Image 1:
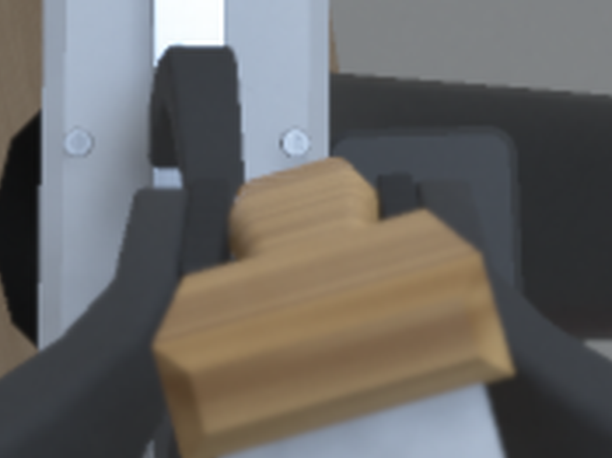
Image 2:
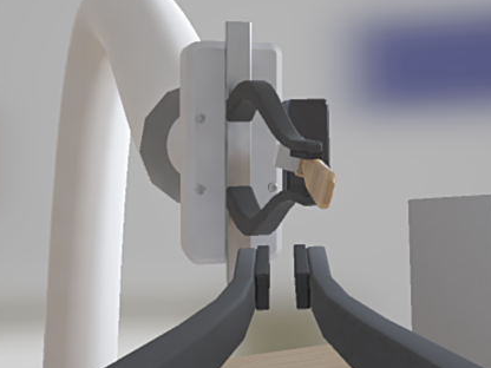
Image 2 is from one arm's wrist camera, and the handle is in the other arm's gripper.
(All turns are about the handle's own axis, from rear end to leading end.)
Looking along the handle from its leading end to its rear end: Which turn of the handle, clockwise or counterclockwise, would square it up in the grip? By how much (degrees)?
Counterclockwise, 14 degrees
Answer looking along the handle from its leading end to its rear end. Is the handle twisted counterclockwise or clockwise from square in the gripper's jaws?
Clockwise
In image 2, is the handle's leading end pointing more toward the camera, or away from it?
Toward
